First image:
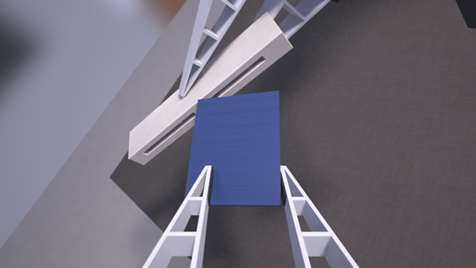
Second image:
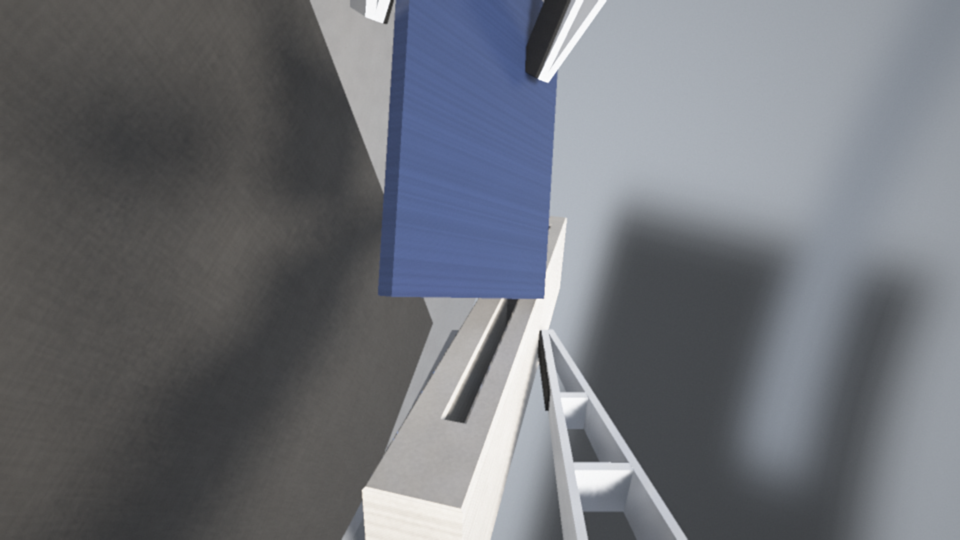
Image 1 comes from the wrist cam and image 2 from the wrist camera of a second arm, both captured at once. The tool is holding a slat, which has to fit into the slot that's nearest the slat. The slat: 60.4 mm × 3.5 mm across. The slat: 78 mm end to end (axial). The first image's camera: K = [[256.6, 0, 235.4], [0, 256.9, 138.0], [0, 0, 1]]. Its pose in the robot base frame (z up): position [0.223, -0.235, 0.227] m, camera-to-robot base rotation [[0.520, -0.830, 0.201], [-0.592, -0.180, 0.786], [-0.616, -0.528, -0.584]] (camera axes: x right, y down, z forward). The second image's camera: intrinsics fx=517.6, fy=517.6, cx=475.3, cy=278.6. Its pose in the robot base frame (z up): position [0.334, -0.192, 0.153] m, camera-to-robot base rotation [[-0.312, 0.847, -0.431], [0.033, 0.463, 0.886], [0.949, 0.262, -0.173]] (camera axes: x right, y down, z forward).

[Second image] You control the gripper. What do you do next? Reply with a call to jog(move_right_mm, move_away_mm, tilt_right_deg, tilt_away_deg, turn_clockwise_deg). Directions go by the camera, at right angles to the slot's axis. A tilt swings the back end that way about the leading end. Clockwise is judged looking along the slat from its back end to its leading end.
jog(3.5, -0.6, -1, -24, -21)
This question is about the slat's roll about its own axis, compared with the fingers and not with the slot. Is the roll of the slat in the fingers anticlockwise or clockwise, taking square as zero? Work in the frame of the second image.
Anticlockwise
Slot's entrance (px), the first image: x=230, y=84
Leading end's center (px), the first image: x=237, y=96
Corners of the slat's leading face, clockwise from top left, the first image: x=197, y=99, x=278, y=90, x=279, y=93, x=199, y=101
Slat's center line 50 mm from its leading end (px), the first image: x=233, y=161
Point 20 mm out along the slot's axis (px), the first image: x=237, y=102
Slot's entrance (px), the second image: x=491, y=340
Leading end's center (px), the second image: x=477, y=297
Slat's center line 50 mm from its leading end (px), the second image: x=490, y=81
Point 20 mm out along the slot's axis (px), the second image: x=495, y=261
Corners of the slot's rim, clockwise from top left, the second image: x=508, y=289, x=521, y=290, x=464, y=421, x=443, y=417
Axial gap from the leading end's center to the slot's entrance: 11 mm
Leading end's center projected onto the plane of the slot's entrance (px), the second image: x=476, y=338
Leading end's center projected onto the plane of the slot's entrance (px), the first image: x=234, y=87
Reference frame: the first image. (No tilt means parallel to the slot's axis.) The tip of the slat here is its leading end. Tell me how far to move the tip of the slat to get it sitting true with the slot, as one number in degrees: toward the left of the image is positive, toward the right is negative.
20°
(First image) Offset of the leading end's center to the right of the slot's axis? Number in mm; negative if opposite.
+2
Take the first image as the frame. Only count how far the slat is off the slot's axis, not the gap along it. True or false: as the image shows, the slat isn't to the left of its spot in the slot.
True
